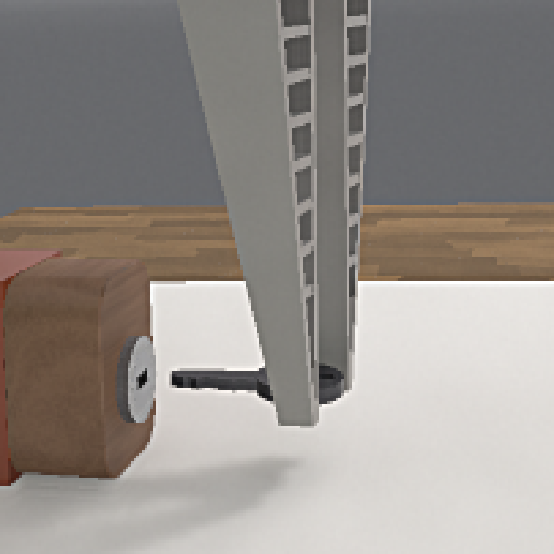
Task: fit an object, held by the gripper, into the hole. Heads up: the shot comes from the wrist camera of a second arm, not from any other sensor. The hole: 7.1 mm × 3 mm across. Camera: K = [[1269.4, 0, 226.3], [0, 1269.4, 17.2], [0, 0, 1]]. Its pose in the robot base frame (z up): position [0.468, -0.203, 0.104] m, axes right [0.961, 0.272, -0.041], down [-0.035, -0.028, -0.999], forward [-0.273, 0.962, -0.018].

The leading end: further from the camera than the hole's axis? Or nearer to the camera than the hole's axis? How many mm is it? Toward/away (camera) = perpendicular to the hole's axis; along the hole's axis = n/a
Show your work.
Leading end at (170, 378), hole at (142, 379)
Gap along the axis ≈ 6.4 mm
Pushed straight in, it lands at (143, 377)
Its miss has a component of 1.0 px further from the camera
Scale that way ≈ 1.49 px/mm
Offset = 1.0 / 1.49 = 0.7 mm
Final answer: Further, 0.7 mm
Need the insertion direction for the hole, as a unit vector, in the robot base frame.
[-1.00, 0.00, 0.00]
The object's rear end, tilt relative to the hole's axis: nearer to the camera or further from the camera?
Further
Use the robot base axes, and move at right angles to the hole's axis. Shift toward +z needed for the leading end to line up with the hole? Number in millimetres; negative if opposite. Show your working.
Move toward the bottom of the picture ≈ 0.4 mm, along [0.00, -0.30, -0.95]
Move further from the camera ≈ -0.7 mm, along [0.00, 0.95, -0.30]
z: 0.4 × -0.95 + -0.7 × -0.3 = -0.2 mm
Final answer: -0.2
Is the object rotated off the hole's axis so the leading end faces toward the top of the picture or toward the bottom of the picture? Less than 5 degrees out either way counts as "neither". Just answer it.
neither
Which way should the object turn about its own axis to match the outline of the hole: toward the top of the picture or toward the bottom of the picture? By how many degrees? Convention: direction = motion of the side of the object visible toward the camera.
Can't tell exactly from this view: somewhere between 11 degrees up and 31 degrees down. I'd look again from closer, or from another side.
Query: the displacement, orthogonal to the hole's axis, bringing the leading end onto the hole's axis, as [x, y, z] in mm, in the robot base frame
[0.0, -0.8, -0.2]
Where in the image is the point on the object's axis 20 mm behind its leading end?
(260, 381)
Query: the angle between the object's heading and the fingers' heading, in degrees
95 degrees
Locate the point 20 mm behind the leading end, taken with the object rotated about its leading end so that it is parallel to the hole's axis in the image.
(257, 382)
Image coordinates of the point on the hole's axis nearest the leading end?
(169, 380)
